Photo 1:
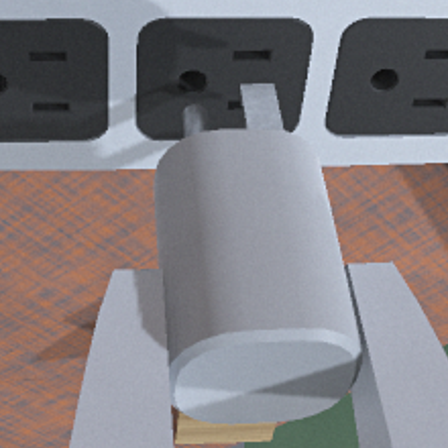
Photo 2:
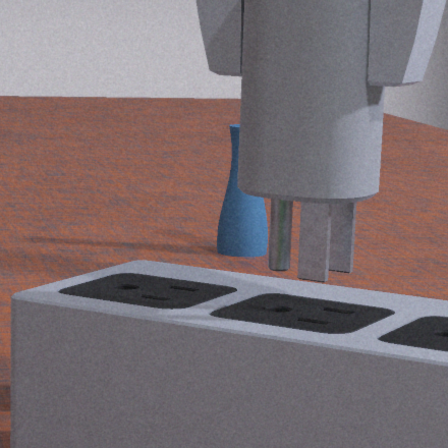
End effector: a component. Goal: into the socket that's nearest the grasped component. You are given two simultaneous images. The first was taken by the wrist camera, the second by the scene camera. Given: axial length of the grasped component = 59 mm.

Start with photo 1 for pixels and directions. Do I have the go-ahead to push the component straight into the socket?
Yes. It's lined up and straight, so guide it straight in.
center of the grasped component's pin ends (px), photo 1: (225, 111)
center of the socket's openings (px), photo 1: (222, 82)
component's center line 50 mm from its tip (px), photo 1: (258, 334)
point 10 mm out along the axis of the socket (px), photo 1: (227, 116)
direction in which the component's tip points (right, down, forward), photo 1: [-0.01, -0.65, 0.76]
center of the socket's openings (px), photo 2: (302, 312)
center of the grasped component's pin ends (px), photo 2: (303, 273)
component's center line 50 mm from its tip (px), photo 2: (315, 33)
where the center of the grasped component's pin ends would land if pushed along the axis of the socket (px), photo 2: (301, 312)
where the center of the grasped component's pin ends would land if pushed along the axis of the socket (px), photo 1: (221, 82)
